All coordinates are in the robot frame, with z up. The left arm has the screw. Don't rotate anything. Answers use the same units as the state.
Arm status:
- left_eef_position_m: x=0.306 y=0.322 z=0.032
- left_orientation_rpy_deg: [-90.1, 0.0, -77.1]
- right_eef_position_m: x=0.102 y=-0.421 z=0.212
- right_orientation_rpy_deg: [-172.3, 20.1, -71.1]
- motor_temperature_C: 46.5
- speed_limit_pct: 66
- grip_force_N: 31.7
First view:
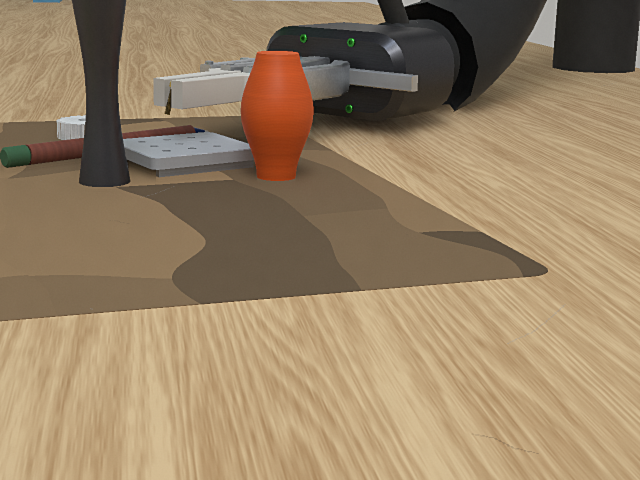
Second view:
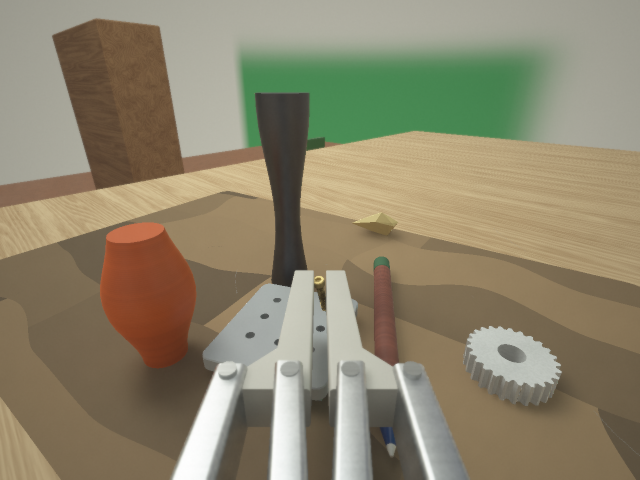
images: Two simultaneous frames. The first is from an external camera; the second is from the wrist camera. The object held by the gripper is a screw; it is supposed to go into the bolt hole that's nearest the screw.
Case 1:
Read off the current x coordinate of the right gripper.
0.102

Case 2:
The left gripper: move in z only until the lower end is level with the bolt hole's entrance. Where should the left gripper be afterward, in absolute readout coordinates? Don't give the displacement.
x=0.306 y=0.322 z=0.020

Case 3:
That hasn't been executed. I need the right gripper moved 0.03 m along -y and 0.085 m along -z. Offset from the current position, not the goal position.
x=0.000 y=-0.030 z=-0.085
